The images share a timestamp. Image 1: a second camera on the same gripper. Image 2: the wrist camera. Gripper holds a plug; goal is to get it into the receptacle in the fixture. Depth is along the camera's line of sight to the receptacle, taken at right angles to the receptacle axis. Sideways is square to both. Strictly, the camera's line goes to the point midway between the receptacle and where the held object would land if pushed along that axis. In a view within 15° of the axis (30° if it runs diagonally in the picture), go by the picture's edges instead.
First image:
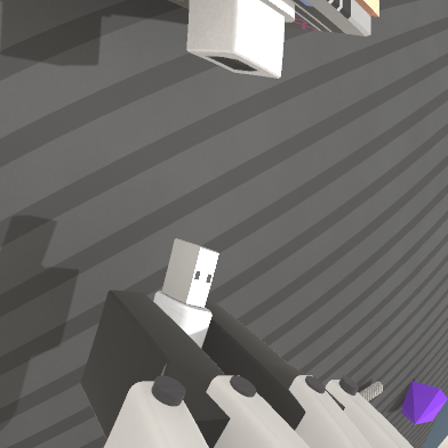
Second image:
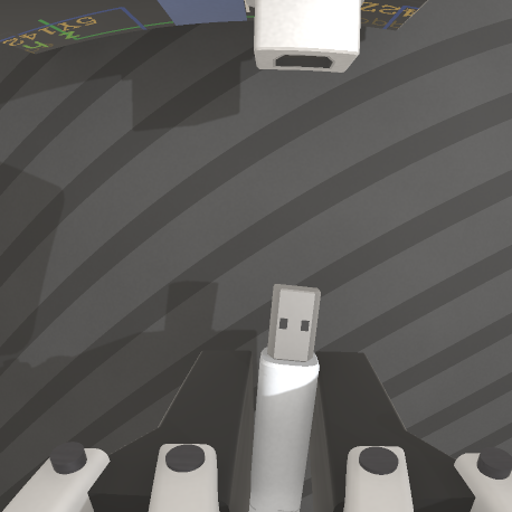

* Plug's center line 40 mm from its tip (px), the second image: (275, 490)
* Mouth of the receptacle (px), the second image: (304, 61)
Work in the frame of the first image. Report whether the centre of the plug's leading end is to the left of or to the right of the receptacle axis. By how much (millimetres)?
Left, 0.1 mm
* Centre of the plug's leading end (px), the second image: (297, 287)
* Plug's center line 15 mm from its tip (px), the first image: (180, 314)
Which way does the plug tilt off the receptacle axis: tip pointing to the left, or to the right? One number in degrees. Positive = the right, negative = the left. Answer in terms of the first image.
-2.7
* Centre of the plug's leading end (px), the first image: (198, 245)
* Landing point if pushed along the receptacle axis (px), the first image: (233, 63)
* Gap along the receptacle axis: 38.2 mm
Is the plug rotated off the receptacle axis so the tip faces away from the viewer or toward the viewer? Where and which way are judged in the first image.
Away
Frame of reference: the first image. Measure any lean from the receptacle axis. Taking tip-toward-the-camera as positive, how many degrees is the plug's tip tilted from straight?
-10.1 degrees
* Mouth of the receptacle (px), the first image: (233, 63)
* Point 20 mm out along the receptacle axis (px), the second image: (300, 180)
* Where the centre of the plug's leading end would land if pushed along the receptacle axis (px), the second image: (303, 61)
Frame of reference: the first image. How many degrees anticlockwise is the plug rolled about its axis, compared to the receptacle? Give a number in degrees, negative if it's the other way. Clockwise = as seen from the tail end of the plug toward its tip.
1.7
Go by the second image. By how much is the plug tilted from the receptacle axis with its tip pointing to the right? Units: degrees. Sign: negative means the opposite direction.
4.6
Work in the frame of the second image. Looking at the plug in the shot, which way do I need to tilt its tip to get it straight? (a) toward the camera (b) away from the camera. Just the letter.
a
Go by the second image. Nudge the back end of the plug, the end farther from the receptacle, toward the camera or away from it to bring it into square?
Away from it
